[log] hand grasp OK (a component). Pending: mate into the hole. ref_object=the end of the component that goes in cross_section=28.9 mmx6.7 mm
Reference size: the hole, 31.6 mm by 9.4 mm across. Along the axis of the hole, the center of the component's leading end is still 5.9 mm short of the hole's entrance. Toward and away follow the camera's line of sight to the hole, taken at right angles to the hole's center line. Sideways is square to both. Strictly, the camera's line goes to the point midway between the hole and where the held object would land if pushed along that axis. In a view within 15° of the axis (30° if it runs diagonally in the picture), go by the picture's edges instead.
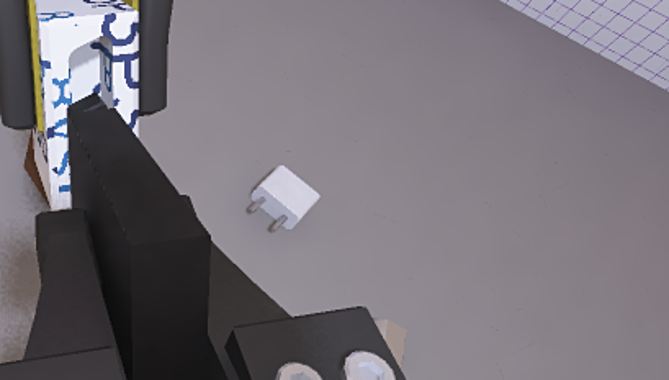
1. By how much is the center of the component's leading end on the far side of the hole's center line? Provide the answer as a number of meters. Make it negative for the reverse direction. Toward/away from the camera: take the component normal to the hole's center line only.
0.0058

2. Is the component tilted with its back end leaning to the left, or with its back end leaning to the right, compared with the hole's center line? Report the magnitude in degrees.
1 degree left

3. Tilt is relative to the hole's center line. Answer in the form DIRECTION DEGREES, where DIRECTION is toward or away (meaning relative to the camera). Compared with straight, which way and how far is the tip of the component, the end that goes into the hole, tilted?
away 2

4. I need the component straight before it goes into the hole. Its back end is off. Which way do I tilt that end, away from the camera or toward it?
Away from the camera.

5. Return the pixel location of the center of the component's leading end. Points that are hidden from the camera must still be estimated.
(83, 157)

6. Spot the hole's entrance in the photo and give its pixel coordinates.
(92, 109)

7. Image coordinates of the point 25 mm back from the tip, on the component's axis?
(109, 215)

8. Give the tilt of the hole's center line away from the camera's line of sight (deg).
24

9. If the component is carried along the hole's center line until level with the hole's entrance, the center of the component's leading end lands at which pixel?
(78, 146)

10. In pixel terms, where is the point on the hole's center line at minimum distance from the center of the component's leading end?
(98, 119)
